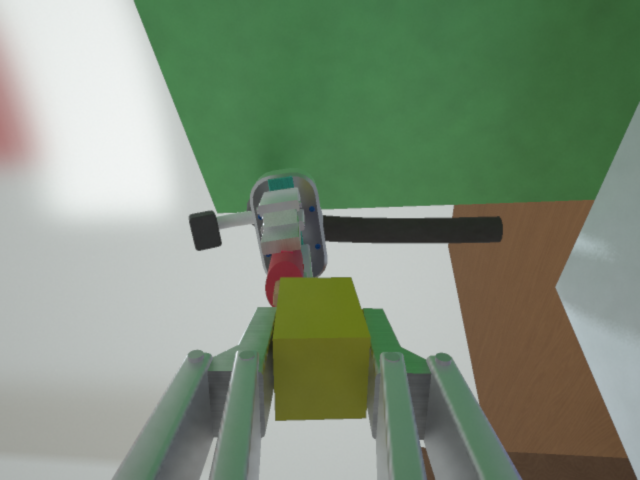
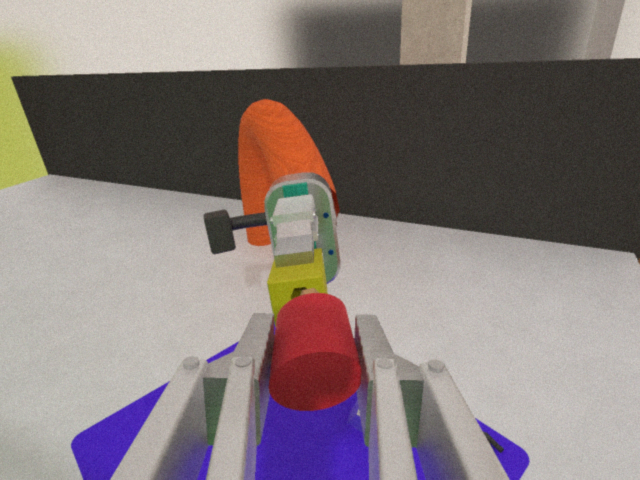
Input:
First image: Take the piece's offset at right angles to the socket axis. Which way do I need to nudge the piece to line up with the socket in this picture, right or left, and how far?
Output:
Right, 11 mm

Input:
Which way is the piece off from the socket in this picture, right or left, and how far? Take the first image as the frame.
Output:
Left, 11 mm

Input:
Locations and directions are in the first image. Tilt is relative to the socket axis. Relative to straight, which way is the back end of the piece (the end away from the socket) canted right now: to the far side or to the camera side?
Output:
Far side

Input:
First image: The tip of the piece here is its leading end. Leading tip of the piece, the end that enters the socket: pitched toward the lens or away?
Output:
Toward the lens

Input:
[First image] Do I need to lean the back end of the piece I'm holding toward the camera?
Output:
Yes.

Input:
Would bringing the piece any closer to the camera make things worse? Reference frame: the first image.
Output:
No

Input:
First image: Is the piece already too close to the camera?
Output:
No

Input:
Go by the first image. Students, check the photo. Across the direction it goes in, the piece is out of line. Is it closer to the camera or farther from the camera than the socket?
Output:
Farther
